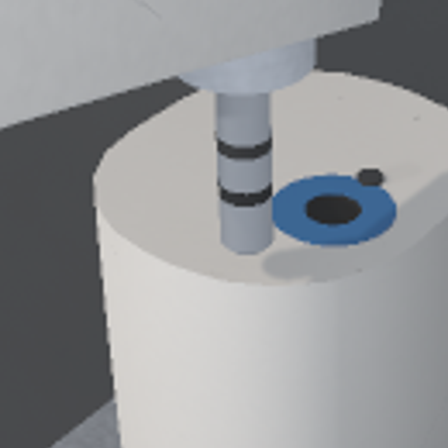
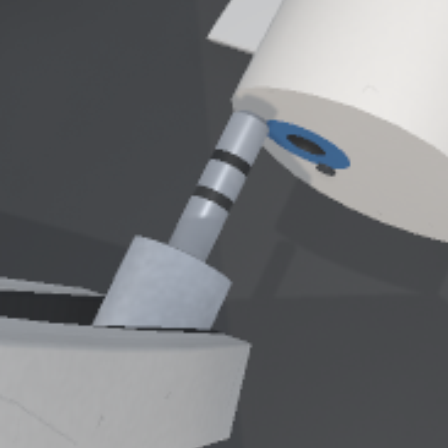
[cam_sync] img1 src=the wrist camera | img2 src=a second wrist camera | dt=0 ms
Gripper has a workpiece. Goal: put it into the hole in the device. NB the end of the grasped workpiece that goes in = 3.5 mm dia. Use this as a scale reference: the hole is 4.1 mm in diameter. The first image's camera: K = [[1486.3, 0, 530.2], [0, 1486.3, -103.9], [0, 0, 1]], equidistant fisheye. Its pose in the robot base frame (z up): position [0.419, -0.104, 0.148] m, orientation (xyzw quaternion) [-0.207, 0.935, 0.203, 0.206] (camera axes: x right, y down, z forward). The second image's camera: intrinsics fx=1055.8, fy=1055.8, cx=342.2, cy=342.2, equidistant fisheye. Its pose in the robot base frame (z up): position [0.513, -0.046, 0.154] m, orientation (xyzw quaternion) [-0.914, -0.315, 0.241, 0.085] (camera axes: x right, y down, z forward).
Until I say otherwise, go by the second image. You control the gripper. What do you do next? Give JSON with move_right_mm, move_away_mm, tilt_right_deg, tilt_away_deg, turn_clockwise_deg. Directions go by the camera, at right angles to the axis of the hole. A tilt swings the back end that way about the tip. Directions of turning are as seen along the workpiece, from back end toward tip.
{"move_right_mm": 5.4, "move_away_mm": 7.8, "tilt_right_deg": 0, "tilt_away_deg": 0, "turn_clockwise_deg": 0}
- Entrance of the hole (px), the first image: [332, 209]
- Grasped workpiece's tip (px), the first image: [247, 244]
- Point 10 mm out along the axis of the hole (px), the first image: [333, 87]
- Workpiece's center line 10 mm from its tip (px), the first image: [243, 114]
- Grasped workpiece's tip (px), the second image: [253, 117]
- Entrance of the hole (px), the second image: [306, 144]
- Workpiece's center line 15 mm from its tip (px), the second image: [177, 271]
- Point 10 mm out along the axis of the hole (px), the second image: [261, 238]
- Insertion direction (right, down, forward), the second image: [0.41, -0.90, 0.14]
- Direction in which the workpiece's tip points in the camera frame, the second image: [0.41, -0.90, 0.14]
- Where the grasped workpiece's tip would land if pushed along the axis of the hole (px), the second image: [264, 96]
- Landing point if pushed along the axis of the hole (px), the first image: [248, 271]
